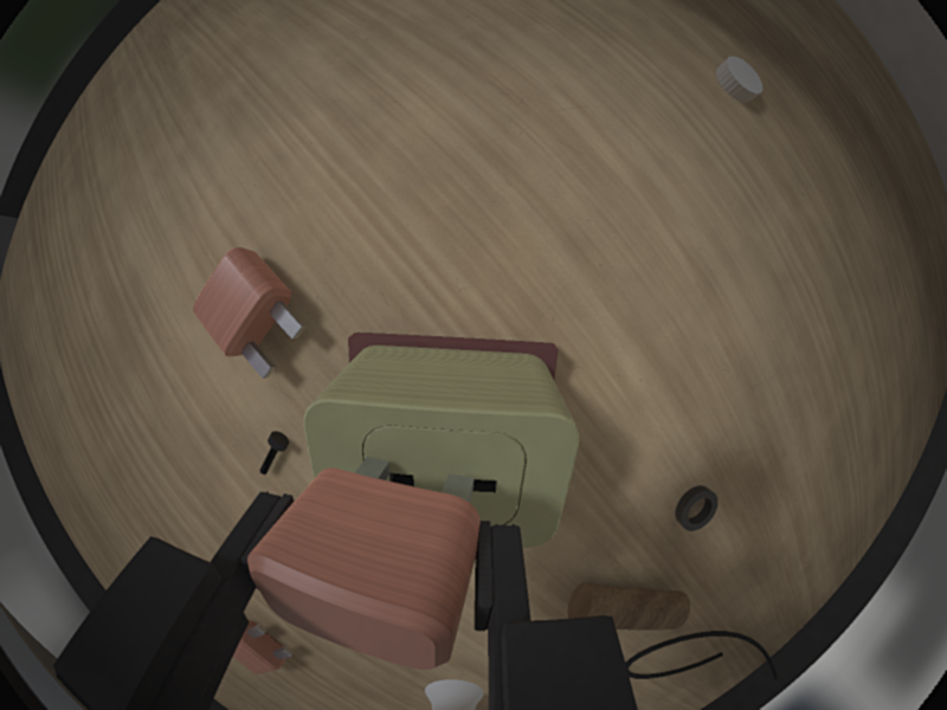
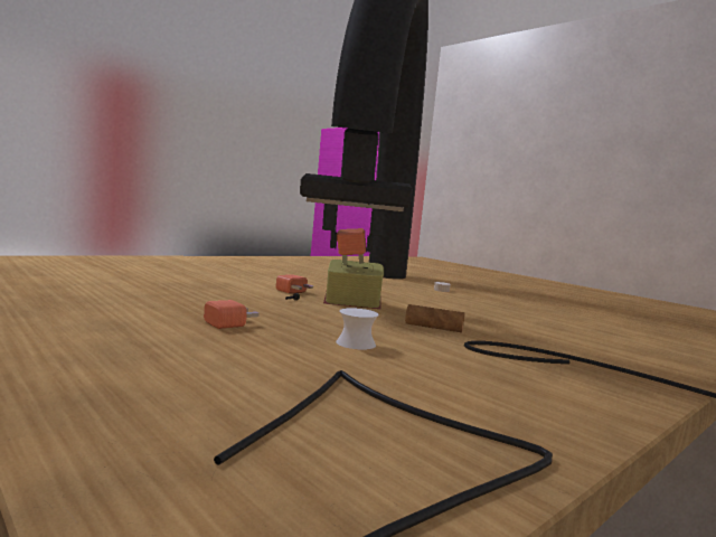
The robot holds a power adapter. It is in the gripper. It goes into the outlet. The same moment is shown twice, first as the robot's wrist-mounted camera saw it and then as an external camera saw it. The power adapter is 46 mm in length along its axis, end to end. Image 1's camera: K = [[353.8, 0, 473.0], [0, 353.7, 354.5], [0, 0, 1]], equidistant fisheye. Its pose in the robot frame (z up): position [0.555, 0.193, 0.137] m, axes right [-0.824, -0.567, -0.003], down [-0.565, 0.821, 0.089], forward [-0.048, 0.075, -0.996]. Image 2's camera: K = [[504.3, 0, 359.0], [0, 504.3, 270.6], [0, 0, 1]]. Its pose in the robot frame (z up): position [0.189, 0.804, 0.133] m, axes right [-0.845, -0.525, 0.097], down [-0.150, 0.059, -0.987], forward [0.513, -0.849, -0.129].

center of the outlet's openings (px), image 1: (442, 483)
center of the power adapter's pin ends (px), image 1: (418, 472)
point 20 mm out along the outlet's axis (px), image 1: (434, 538)
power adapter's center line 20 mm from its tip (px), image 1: (391, 527)
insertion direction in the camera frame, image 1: [0.02, -0.32, 0.95]
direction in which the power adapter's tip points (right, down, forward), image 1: [0.17, -0.31, 0.93]
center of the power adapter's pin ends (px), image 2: (353, 263)
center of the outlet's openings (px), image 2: (357, 267)
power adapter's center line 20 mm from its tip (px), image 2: (352, 249)
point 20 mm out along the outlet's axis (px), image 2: (358, 252)
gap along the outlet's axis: 2 mm
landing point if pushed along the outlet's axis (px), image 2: (353, 265)
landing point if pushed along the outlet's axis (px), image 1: (420, 467)
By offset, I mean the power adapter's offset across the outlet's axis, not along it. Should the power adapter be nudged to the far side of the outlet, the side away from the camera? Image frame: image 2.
No
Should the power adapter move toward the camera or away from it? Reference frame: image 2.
toward
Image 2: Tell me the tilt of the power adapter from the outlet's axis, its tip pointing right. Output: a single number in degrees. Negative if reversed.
+9
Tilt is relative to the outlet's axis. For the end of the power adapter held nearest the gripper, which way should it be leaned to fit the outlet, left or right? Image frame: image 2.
right
